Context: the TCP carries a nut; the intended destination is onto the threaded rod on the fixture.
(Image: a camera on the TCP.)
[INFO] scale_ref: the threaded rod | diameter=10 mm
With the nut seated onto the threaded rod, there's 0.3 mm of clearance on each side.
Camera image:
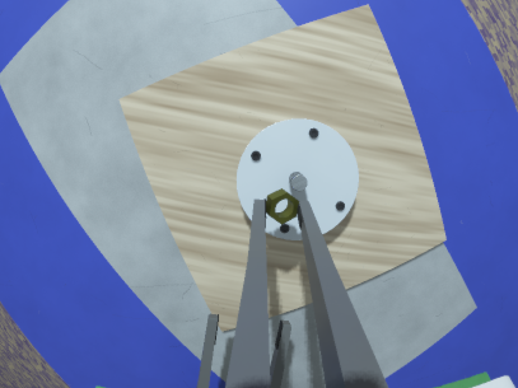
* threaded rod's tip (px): (299, 183)
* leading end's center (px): (278, 203)
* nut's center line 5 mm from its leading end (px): (282, 206)
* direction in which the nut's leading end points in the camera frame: [-0.31, -0.13, 0.94]
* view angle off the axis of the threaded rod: 13 degrees
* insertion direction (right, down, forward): [-0.01, -0.04, 1.00]
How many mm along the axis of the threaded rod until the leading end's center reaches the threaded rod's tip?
Hard to tell from nearly end-on: probably 5 to 25 mm. A side view would help.
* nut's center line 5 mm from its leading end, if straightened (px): (279, 205)
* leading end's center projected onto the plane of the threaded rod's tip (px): (277, 200)
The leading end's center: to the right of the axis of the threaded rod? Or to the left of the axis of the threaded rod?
left
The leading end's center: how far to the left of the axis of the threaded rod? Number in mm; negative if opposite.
12.7
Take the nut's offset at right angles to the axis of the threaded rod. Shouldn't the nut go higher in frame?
Yes
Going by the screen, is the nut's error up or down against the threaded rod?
The error is down on the screen.
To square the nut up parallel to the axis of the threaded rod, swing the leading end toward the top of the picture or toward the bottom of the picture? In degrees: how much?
6 degrees down
